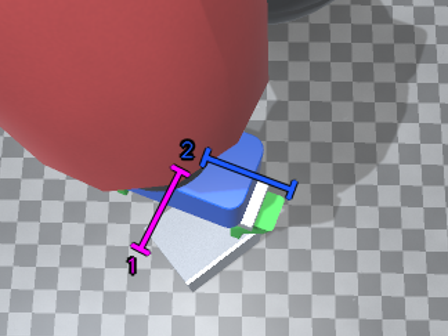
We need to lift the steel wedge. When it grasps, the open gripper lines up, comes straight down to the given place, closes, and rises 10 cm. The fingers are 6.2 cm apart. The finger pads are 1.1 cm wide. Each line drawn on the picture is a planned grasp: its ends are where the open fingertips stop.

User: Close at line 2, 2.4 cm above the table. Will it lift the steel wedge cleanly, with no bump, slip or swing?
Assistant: No
